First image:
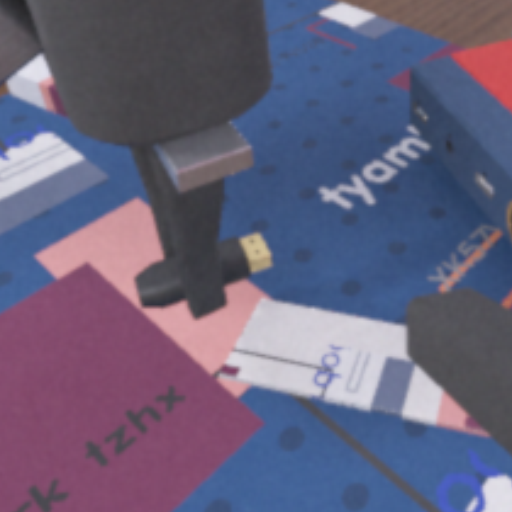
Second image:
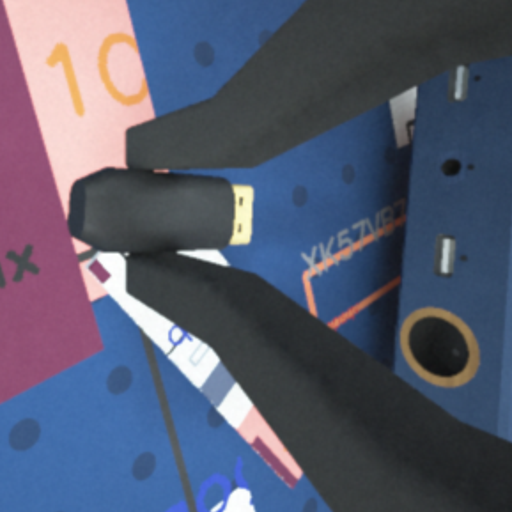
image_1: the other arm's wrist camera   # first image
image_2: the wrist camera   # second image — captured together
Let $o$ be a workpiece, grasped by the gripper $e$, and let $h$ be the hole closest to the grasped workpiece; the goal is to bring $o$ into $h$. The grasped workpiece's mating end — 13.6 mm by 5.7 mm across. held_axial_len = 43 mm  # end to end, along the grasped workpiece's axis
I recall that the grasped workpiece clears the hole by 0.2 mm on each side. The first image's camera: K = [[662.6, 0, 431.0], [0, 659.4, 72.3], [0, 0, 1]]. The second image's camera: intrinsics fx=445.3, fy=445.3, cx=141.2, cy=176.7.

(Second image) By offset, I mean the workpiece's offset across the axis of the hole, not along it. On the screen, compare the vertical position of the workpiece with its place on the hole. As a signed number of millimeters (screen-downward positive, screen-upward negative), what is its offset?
-4.3 mm
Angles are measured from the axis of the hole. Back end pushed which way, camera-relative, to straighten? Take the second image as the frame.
Away from the camera.
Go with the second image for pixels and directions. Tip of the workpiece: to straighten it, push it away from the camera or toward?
Toward
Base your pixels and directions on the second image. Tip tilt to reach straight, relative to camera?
4° toward the camera.
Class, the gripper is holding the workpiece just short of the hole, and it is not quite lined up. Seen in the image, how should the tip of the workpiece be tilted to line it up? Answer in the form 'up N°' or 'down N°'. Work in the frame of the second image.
down 4°
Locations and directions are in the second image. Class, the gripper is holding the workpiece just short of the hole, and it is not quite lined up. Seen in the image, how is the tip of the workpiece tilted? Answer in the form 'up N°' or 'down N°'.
up 4°
